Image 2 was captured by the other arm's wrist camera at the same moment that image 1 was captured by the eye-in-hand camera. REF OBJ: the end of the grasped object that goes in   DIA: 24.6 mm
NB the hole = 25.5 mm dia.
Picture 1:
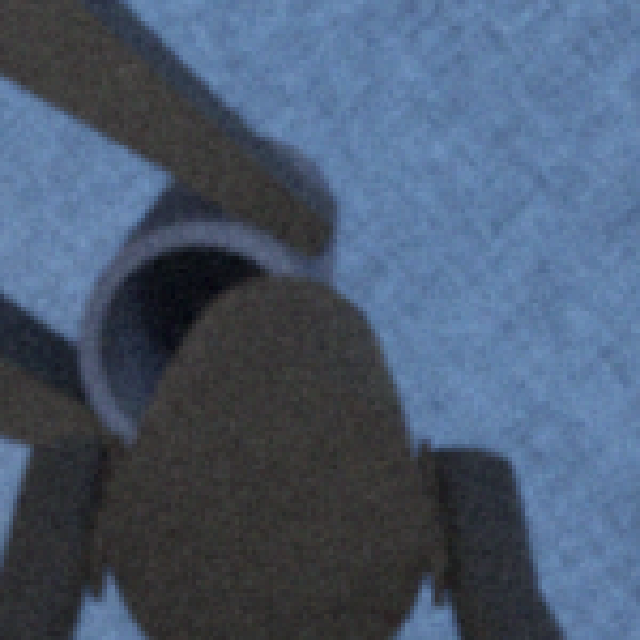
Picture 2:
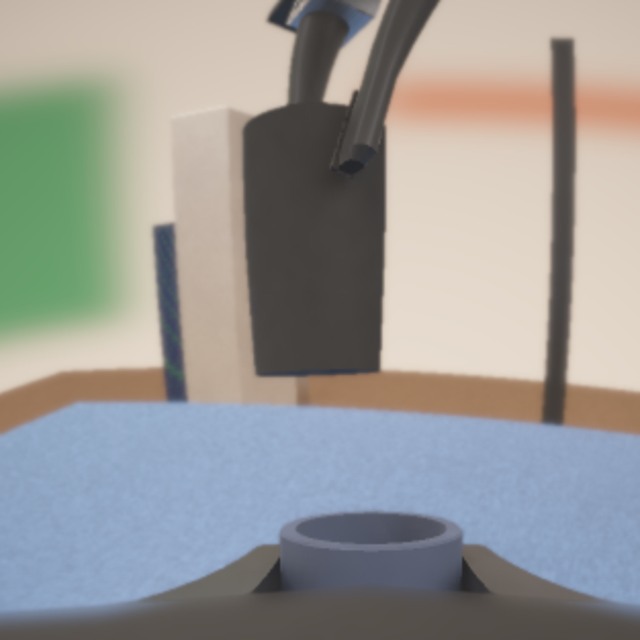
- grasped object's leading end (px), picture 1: (284, 377)
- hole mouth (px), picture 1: (201, 348)
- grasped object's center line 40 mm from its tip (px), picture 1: (270, 507)
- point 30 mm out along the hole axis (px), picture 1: (172, 423)
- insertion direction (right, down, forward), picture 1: [0.06, -0.01, 1.00]
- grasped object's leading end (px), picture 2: (317, 373)
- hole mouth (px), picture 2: (371, 526)
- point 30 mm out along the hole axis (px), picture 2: (371, 346)
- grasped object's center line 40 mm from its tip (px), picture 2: (314, 160)
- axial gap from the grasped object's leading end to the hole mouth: 26 mm
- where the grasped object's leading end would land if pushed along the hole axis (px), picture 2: (319, 518)
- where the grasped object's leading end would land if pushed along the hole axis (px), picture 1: (295, 317)

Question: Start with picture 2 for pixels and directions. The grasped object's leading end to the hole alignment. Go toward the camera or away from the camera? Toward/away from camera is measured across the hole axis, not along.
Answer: toward

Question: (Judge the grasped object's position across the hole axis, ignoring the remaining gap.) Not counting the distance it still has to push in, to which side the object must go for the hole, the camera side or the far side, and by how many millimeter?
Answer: To the camera side, 8 mm.

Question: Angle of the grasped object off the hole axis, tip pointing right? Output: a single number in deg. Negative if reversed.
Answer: 1

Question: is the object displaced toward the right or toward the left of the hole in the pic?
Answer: toward the left

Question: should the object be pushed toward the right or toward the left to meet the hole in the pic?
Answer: toward the right
